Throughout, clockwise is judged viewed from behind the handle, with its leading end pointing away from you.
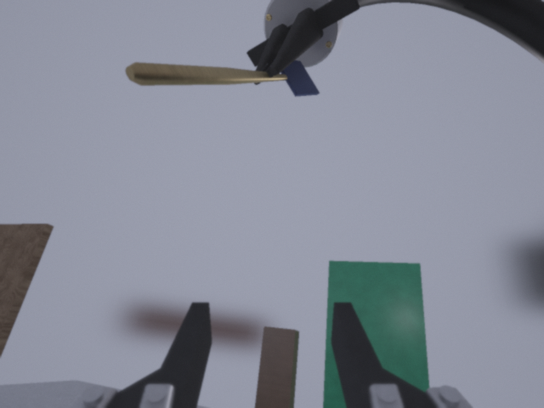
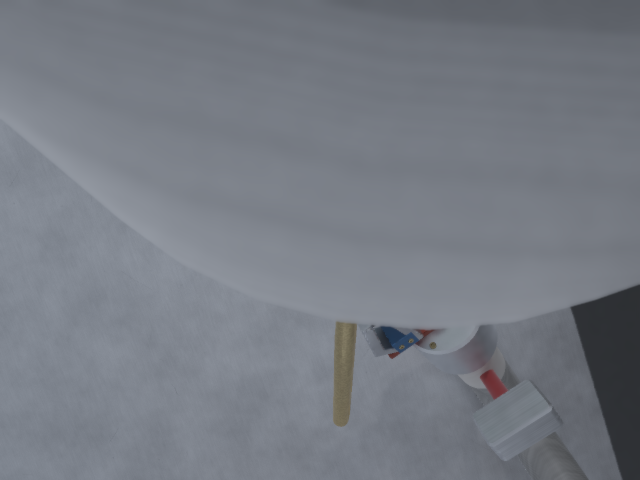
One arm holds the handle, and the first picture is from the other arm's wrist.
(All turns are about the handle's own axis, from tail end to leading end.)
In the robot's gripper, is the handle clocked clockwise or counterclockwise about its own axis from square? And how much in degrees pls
15.1 deg clockwise
